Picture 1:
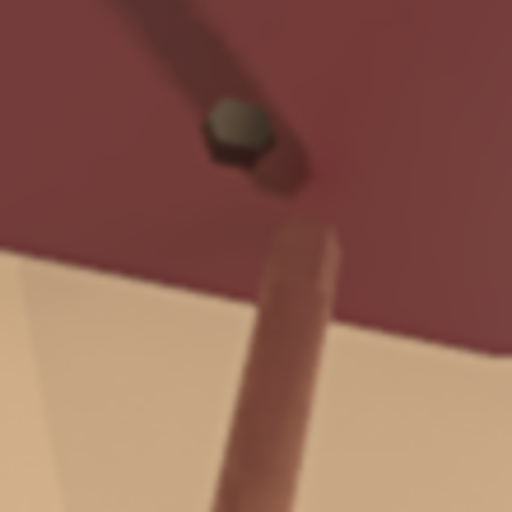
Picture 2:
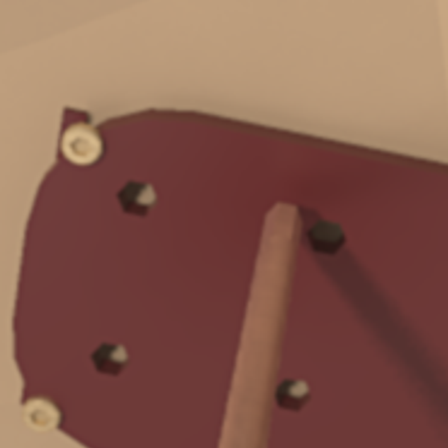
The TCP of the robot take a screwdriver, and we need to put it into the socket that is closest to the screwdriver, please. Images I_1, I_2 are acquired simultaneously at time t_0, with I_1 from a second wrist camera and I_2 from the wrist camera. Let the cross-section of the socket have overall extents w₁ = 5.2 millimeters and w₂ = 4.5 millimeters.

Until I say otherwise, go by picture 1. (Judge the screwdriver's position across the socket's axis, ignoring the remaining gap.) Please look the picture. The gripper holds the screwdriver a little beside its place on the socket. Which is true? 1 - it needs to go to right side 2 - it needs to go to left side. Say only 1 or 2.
2

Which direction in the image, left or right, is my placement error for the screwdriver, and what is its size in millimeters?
Right, 5.8 mm

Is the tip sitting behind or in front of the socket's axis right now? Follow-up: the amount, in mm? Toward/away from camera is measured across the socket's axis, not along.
3.8 mm behind

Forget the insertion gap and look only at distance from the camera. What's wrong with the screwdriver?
Too far from the camera.
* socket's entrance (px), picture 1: (238, 135)
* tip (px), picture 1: (307, 244)
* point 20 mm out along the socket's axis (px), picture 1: (204, 263)
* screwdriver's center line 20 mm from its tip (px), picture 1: (278, 384)
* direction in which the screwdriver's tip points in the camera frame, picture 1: [0.04, -0.45, 0.89]
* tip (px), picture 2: (284, 217)
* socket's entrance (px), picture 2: (326, 237)
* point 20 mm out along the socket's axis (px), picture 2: (317, 309)
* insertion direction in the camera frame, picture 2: [0.02, -0.46, 0.89]
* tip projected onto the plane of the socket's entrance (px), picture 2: (287, 199)
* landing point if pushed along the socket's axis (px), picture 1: (314, 210)
